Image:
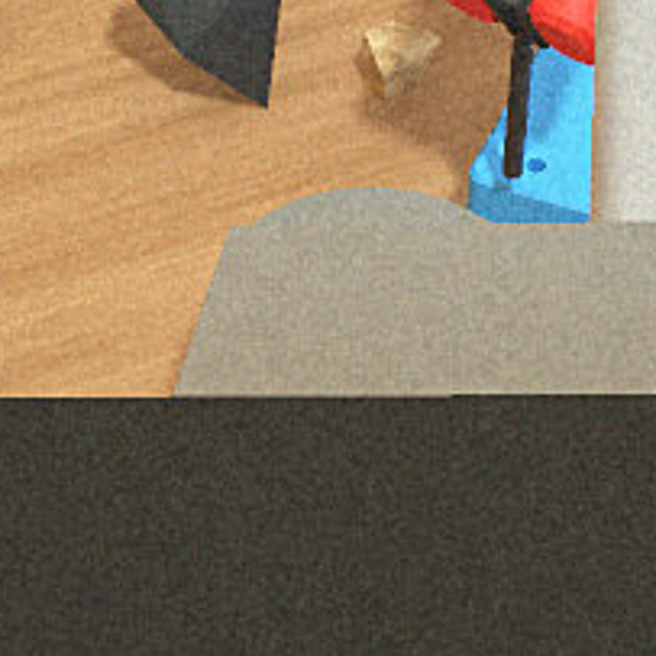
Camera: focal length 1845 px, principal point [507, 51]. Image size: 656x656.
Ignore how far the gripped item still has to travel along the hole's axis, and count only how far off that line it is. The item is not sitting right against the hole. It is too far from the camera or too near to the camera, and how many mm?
Too near to the camera, by 8.8 mm.

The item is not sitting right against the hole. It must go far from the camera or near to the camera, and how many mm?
Far from the camera, by 8.8 mm.

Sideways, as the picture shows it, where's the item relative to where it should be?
Too far left

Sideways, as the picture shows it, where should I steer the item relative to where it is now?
Further right
